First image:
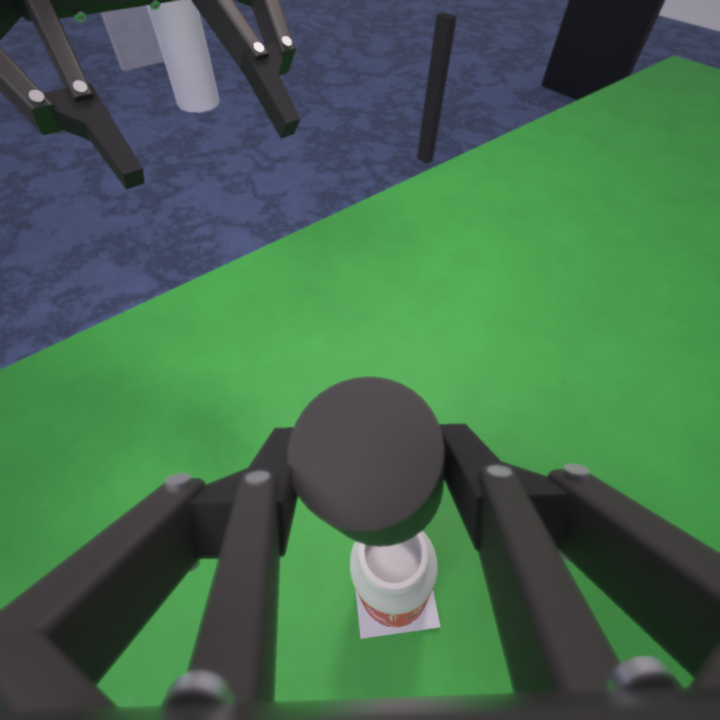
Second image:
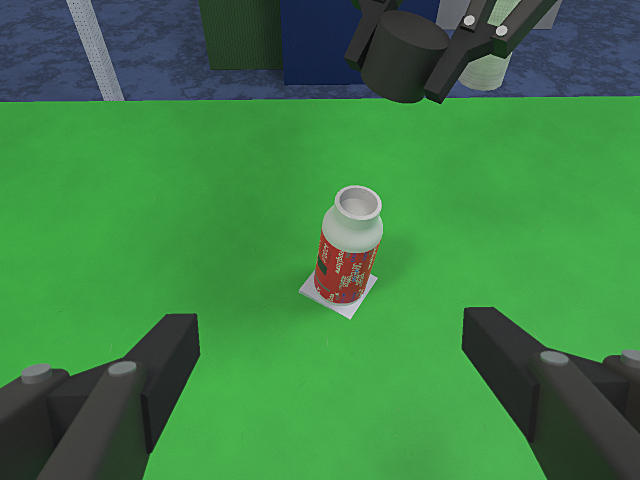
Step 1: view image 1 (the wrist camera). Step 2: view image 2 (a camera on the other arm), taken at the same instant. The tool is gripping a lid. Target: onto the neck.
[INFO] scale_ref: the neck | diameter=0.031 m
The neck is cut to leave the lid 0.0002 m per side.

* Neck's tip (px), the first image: (393, 550)
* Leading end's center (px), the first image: (380, 479)
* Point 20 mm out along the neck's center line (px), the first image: (392, 539)
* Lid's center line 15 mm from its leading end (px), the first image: (372, 463)
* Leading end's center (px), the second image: (392, 83)
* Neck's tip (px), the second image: (358, 201)
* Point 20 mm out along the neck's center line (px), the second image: (363, 179)
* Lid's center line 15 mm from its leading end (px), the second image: (404, 55)
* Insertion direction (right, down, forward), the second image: [-0.10, 0.62, 0.78]
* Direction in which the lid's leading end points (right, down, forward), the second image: [-0.25, 0.63, 0.74]
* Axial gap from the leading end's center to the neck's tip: 88 mm
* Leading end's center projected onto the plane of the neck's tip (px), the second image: (363, 203)
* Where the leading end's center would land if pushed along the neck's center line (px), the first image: (386, 553)

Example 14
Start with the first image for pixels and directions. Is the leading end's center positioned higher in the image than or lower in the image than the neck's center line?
Lower

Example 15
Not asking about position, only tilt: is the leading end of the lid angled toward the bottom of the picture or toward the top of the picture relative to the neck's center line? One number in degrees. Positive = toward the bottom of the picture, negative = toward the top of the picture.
-7

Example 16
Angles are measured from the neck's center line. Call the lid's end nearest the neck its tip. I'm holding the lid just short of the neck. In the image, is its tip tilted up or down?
Up

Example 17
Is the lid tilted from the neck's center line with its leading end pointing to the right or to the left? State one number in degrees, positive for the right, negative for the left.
6

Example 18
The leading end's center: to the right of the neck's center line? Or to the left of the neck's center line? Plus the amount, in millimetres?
3 mm left

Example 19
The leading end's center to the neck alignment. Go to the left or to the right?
Right
